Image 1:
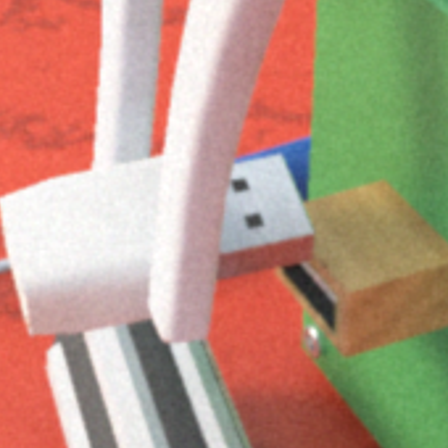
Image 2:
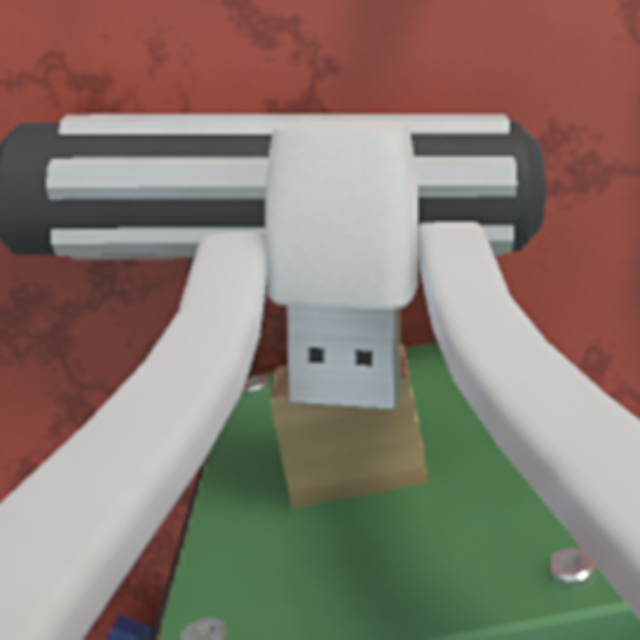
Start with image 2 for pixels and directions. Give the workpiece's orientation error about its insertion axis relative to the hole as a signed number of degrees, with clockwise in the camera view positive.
11.6°
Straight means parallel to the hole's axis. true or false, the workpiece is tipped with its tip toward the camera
true
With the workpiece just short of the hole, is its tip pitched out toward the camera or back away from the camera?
Out toward the camera
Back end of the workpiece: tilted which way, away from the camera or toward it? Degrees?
Away from the camera, 2.4°
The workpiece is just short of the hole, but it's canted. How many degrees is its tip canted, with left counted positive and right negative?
+10.3°
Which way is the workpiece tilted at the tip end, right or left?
Left
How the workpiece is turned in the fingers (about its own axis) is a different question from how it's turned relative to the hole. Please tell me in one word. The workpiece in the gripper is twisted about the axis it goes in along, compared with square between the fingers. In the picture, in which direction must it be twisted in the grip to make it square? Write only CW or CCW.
CCW
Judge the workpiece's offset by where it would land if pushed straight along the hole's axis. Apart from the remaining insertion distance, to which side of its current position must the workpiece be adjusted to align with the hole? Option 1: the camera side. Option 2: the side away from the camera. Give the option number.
2
